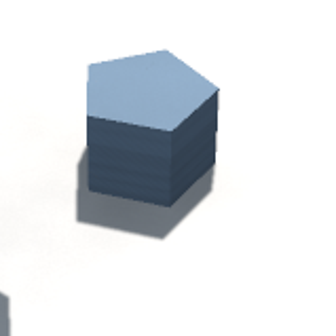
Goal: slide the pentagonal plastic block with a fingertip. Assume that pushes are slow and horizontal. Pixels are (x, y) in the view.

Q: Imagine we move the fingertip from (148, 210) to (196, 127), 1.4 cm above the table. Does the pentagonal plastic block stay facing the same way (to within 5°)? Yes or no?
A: No
